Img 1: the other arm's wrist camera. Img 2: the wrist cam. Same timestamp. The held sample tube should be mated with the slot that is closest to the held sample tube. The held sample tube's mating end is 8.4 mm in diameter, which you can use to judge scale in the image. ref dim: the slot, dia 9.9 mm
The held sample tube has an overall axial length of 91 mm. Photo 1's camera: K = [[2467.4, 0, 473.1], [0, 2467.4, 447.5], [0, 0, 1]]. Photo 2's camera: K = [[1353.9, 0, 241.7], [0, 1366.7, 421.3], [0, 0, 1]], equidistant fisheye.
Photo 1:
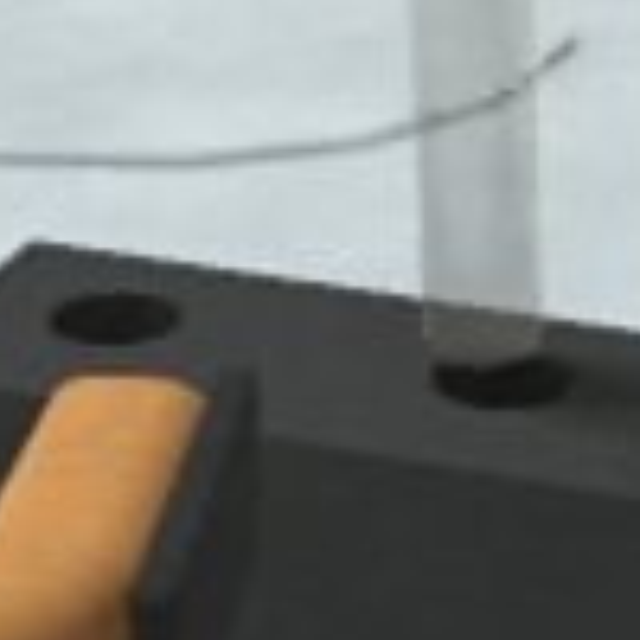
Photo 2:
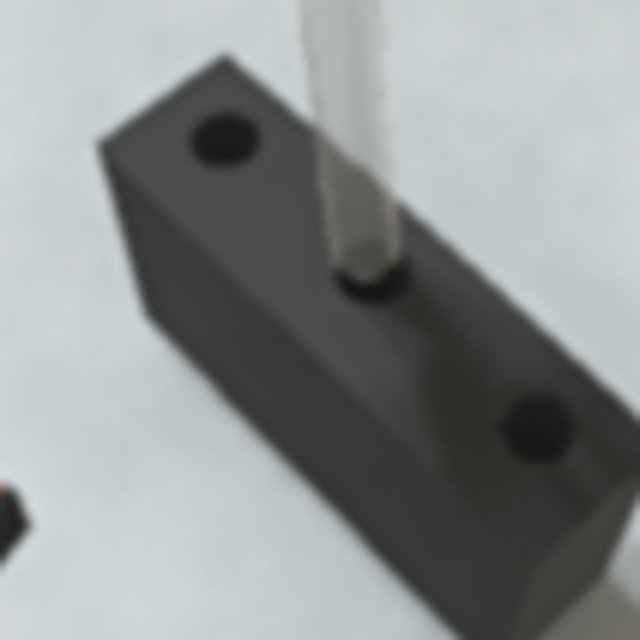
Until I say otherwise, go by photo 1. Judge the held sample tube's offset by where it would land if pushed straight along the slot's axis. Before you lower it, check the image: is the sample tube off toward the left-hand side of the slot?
Yes
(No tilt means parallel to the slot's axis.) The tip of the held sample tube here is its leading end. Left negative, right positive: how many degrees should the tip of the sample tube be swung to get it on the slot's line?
-2.2°
